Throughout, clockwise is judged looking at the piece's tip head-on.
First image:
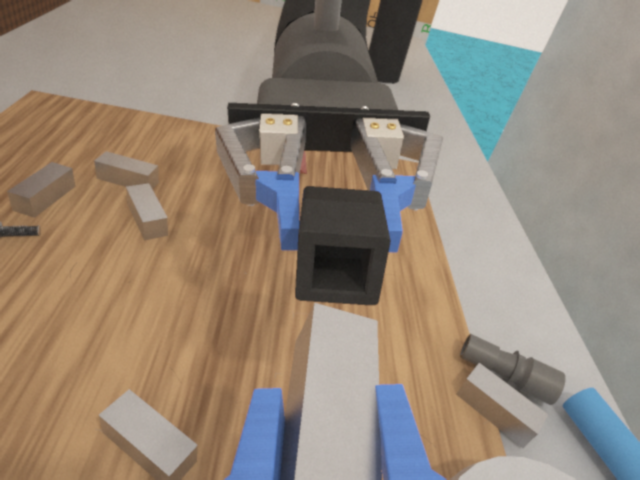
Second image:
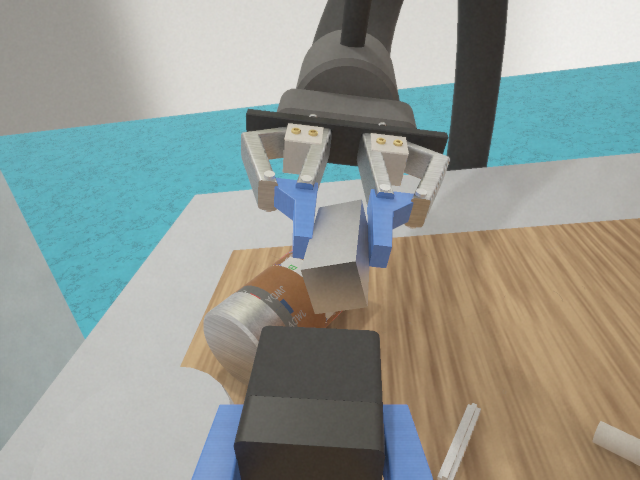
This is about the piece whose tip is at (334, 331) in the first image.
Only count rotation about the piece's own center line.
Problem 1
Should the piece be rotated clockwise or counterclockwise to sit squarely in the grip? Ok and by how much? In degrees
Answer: 21° clockwise
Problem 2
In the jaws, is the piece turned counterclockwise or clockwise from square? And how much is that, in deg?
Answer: 21° counterclockwise
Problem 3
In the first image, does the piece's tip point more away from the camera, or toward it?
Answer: Away
